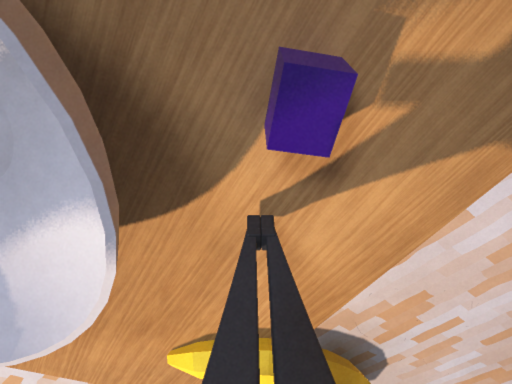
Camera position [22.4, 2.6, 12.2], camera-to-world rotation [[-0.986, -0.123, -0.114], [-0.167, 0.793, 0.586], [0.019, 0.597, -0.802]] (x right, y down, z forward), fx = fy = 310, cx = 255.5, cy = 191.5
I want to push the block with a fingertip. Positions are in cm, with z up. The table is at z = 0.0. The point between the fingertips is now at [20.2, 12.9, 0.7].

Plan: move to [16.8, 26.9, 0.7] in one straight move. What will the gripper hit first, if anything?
The banana

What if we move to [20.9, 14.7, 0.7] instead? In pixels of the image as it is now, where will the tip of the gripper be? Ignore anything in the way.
[242, 244]
